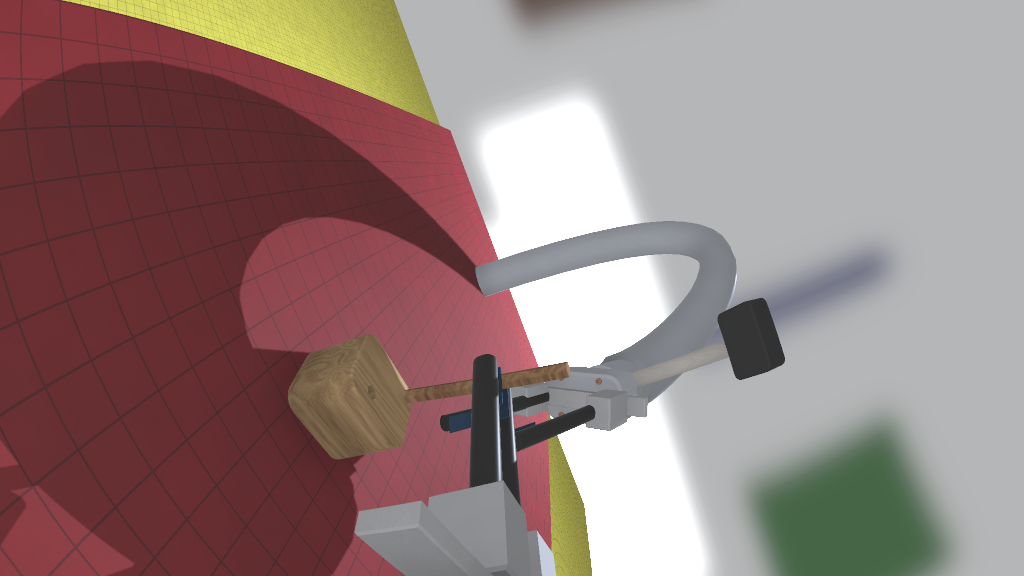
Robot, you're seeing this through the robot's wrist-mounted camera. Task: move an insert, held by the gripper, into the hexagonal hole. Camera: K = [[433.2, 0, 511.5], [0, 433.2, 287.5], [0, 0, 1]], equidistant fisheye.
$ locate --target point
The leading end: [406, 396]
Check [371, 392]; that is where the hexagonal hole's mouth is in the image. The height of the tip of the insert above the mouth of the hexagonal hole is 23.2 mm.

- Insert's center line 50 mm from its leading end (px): [501, 381]
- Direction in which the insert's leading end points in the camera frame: [-0.93, 0.23, 0.29]
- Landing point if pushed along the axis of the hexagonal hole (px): [367, 406]
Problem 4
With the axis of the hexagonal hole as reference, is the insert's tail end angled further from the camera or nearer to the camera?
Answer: Nearer
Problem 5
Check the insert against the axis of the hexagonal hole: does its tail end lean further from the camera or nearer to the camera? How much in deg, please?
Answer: Nearer, 8 degrees
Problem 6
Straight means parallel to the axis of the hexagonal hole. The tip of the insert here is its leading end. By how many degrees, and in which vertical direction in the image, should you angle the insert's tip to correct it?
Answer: 6° down
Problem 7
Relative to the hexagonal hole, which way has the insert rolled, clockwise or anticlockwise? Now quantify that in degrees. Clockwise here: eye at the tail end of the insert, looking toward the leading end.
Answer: Can't tell exactly from this view: probably between 17 degrees clockwise and 15 degrees anticlockwise. I'd look again from closer, or from another side.
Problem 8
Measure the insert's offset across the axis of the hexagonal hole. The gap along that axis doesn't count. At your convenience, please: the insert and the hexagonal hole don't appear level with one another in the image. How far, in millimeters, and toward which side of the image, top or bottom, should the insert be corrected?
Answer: Toward the top, 6.5 mm
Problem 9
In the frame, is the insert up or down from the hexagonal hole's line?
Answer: It's down from the line in the frame.
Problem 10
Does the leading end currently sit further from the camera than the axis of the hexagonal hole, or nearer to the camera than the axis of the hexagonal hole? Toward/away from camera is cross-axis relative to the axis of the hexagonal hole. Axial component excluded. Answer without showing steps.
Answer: Nearer
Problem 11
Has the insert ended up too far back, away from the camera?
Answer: No
